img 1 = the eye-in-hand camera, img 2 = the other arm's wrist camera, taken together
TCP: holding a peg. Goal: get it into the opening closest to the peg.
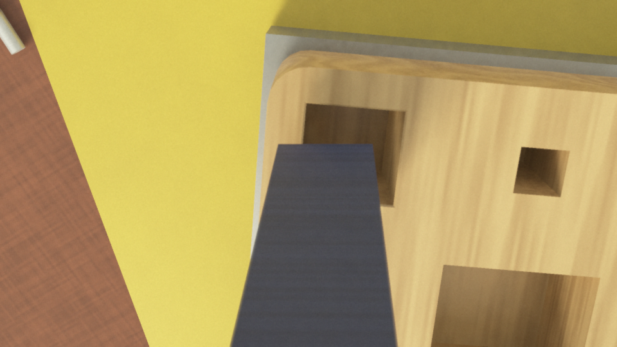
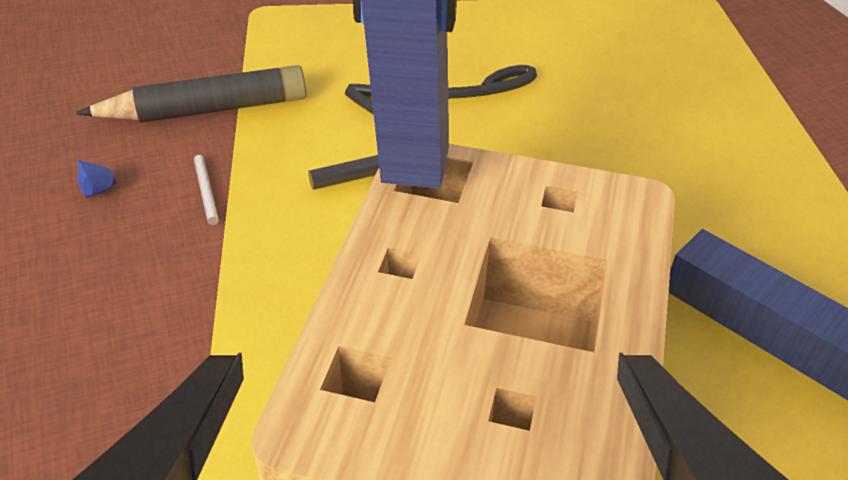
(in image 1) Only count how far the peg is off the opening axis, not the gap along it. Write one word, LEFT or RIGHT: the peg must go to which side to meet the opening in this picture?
RIGHT
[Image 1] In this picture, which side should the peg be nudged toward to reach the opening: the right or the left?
It should be nudged toward the right.
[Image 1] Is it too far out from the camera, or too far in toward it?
Too far out from the camera, 4.4 mm.
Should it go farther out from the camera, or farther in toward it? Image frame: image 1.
Farther in toward the camera, 4.4 mm.
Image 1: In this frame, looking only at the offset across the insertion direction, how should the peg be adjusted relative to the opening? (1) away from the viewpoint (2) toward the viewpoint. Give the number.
2
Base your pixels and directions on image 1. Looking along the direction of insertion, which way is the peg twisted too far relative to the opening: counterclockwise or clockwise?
counterclockwise
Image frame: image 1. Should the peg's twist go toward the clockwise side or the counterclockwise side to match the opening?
clockwise
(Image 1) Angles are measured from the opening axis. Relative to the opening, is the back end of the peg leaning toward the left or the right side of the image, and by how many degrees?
Toward the left side, 3 degrees
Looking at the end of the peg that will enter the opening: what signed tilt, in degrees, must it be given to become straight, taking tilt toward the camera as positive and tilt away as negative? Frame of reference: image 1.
-5°
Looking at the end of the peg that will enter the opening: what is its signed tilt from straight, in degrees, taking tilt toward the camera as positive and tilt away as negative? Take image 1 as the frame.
5°
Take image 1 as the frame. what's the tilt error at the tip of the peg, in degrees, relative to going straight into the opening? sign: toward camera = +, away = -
+5°
